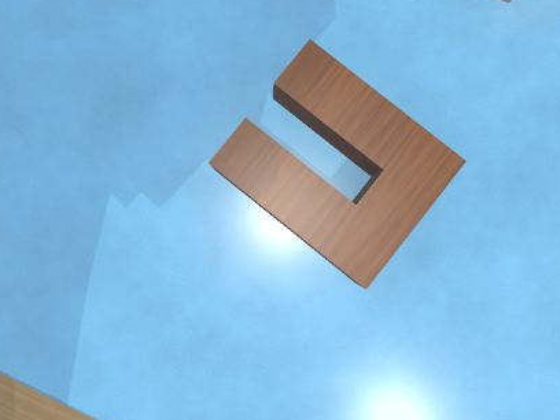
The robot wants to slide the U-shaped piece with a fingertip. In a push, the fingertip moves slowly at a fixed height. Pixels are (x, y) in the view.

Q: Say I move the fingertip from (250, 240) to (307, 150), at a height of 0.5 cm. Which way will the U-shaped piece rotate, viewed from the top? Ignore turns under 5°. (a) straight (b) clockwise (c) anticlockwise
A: b
